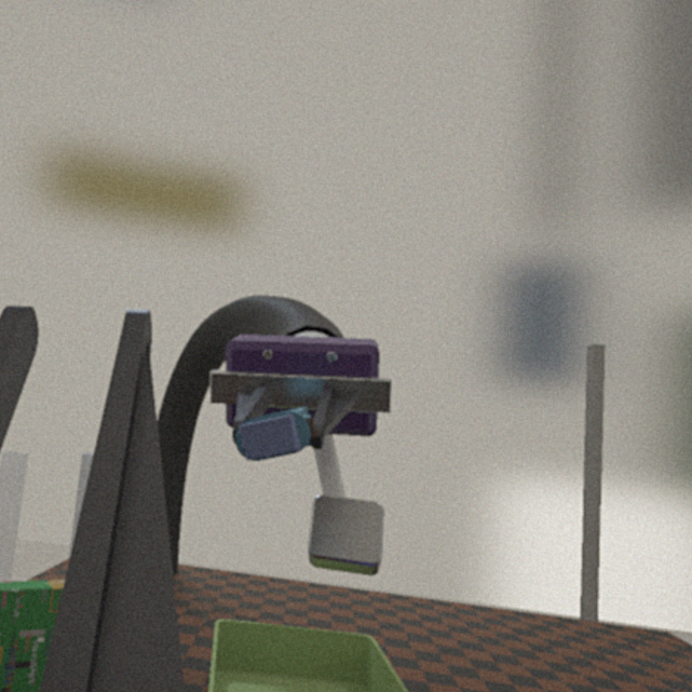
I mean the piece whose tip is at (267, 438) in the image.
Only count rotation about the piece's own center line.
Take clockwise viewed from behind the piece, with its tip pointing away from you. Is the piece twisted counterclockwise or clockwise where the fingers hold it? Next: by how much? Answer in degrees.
15° clockwise
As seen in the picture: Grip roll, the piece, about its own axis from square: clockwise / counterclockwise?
counterclockwise
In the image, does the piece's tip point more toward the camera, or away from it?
toward
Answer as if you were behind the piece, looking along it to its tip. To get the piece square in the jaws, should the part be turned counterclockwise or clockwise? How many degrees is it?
15° counterclockwise
